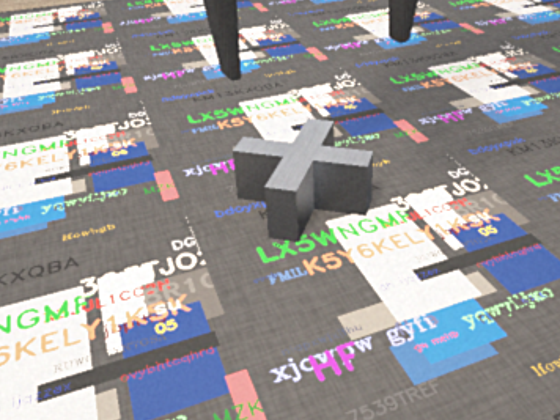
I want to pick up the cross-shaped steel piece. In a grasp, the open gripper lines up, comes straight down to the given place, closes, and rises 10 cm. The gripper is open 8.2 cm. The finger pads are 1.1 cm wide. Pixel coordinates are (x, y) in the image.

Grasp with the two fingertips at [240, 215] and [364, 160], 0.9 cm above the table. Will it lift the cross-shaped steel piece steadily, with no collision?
Yes.
